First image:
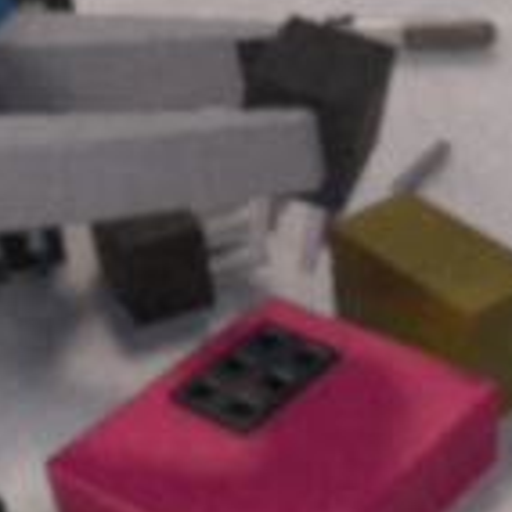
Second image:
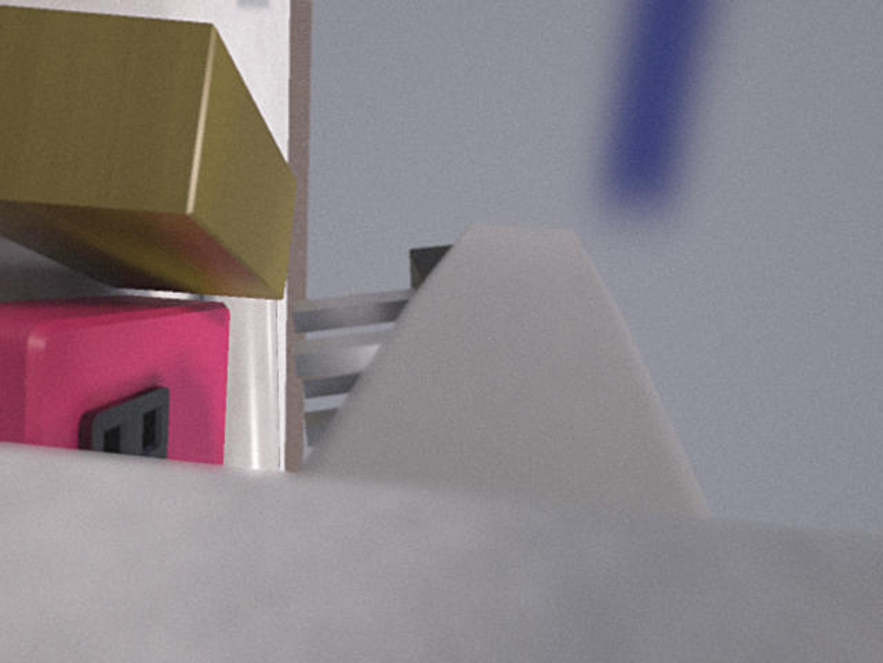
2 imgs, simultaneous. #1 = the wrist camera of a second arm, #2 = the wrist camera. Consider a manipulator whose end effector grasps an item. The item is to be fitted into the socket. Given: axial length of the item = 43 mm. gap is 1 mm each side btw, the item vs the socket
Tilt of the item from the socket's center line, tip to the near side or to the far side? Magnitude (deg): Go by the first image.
0°
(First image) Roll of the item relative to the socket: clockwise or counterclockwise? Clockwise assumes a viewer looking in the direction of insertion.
counterclockwise
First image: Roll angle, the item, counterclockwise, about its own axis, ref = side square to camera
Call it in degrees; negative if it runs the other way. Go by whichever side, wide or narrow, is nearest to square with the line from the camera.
-9
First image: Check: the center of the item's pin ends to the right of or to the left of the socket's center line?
right
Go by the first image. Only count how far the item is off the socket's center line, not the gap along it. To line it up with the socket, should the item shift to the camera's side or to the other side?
the camera's side
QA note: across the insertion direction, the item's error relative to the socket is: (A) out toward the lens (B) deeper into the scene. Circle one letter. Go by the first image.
B
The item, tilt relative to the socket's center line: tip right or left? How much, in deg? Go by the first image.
left, 15°
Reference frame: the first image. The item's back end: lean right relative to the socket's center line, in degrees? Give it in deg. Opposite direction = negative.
15
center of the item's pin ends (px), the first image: (293, 238)
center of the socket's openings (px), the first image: (254, 371)
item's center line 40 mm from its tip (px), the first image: (323, 71)
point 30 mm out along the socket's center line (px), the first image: (239, 261)
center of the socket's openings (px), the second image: (132, 515)
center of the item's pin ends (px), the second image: (304, 405)
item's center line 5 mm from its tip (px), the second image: (338, 400)
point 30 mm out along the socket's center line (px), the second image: (326, 528)
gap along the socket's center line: 25.7 mm
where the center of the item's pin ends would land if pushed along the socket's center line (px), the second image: (134, 393)
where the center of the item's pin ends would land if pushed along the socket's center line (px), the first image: (303, 330)
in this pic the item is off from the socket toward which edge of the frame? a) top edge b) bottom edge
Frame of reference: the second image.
a
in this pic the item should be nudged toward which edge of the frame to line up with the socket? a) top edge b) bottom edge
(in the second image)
b
